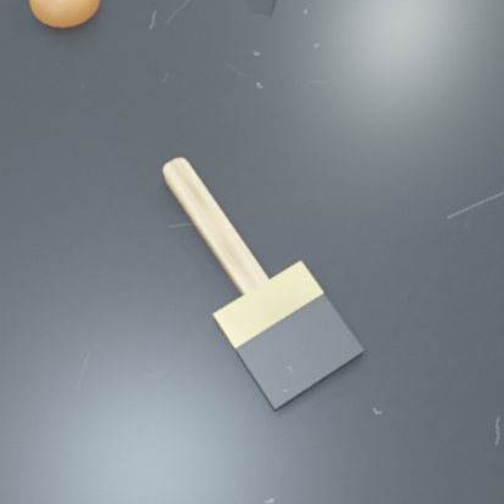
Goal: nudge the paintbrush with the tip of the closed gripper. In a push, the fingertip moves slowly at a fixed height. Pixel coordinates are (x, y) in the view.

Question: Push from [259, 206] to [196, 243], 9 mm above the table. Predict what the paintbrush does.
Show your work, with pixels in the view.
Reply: In the view, it goes mostly left.
The center of mass is at [262, 296].
The push's line passes above the center of mass.
Pushing left, above the center of mass, turns it counterclockwise.
Answer: It slides, and turns counterclockwise by about 20° (seen from above).
